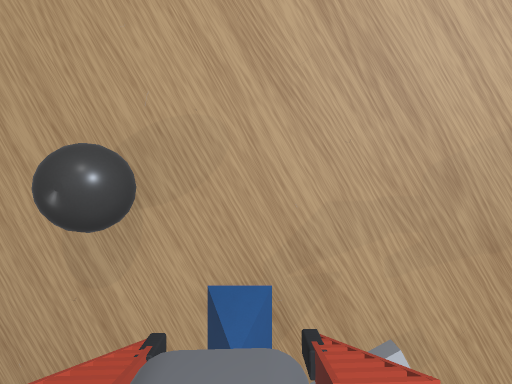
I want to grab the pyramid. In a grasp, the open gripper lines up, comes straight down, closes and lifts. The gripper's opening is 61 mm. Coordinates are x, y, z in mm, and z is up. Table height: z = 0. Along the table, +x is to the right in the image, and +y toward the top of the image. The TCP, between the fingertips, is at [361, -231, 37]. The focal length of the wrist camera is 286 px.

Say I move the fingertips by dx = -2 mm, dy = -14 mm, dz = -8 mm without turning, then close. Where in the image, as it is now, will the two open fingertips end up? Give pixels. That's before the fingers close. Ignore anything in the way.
[167, 366] and [294, 363]

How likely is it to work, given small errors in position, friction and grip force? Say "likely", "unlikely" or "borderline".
borderline
